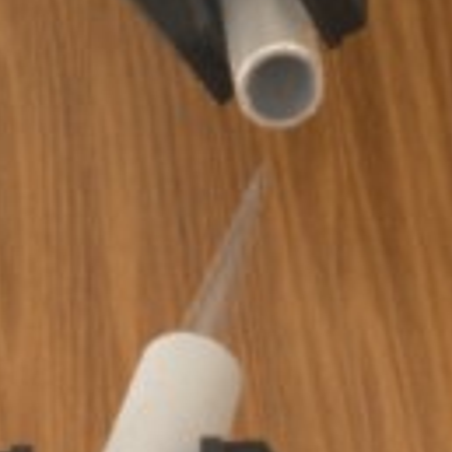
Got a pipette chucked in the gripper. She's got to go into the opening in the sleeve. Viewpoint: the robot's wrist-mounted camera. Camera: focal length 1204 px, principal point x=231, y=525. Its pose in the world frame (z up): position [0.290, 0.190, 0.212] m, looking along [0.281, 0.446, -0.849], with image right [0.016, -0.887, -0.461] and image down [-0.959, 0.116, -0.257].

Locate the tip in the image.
x=264, y=168
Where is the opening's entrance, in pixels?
x=281, y=88
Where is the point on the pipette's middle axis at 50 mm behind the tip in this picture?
x=182, y=399
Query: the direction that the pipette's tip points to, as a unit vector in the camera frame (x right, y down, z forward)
[0.21, -0.73, 0.65]
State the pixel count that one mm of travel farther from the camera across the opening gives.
6.8
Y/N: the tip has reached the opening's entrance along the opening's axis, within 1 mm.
Yes
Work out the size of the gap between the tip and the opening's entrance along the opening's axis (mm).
0.4 mm
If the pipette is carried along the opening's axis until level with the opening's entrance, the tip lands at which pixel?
x=264, y=167
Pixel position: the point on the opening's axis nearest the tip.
x=281, y=89
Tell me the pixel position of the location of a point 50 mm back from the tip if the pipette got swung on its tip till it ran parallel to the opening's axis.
x=309, y=400
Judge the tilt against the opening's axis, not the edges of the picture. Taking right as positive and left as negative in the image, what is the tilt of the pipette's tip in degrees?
17°
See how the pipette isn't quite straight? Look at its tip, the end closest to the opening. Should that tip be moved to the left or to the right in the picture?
Left
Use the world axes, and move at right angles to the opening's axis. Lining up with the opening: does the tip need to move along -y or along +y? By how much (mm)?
-y, 6.7 mm
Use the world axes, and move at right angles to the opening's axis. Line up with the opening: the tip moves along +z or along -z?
+z
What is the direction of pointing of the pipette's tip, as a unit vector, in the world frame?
[0.89, 0.02, -0.46]
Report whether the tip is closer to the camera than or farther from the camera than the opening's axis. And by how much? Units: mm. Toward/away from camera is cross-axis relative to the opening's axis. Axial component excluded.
Farther, 11.2 mm
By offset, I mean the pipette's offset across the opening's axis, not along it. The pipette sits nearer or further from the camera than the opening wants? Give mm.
Further, 11.2 mm.
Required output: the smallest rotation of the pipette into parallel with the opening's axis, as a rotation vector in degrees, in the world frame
[7, -6, 14]
